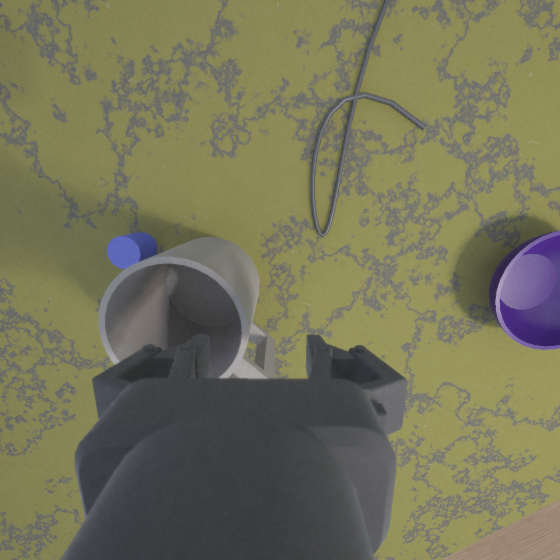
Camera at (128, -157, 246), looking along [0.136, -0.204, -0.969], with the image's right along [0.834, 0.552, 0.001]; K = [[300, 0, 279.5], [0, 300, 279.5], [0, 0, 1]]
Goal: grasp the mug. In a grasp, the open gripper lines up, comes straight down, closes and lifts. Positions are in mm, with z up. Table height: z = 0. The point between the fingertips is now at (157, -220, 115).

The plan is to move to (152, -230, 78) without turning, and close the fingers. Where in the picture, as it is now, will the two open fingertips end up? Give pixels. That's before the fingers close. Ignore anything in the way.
(208, 330) and (284, 331)

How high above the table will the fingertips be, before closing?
78 mm

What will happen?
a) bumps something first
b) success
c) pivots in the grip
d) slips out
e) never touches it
b
